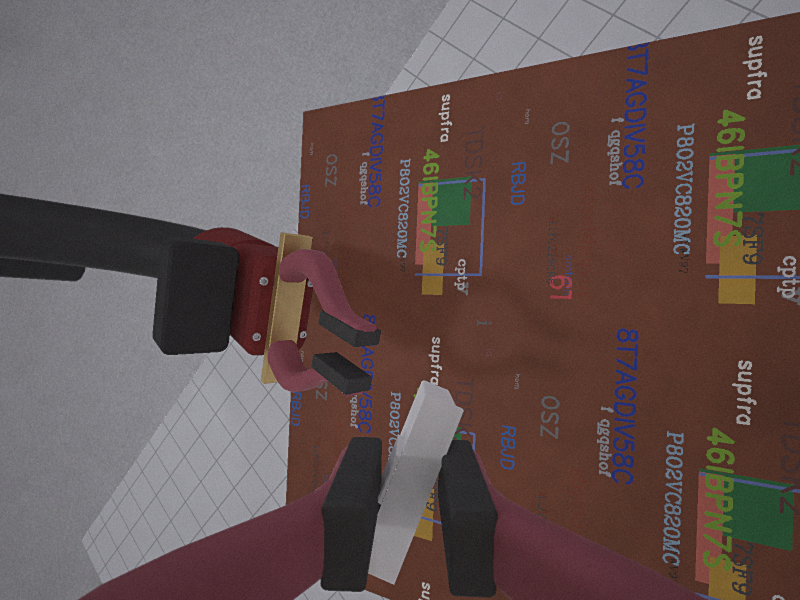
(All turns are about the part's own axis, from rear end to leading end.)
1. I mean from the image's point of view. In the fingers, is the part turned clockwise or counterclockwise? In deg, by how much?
21° clockwise

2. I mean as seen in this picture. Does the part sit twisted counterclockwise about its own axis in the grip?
No

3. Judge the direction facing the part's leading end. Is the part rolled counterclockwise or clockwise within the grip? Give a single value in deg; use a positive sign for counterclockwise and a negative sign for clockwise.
21

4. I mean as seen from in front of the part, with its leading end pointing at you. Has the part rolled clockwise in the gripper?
No
